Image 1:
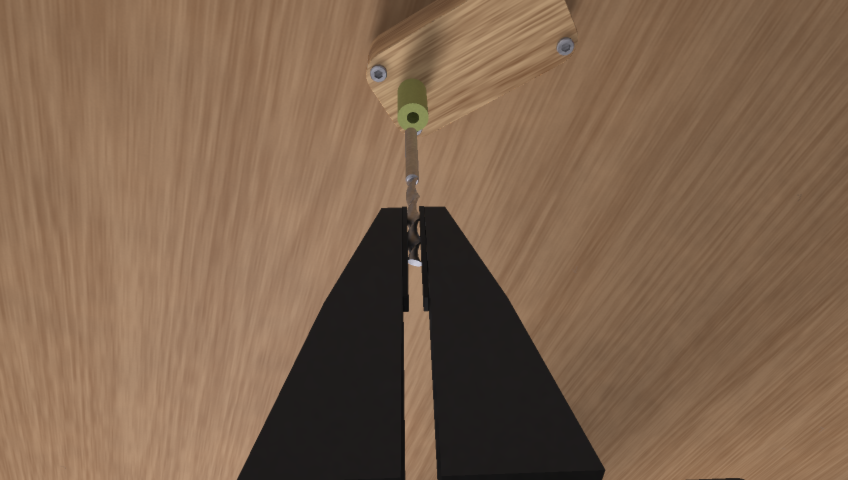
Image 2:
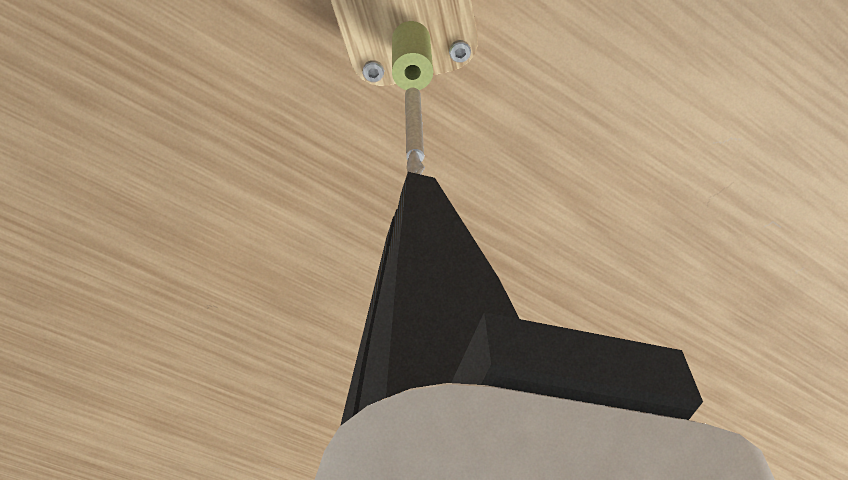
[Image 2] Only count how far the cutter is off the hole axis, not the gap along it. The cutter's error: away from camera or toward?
Away from the camera.
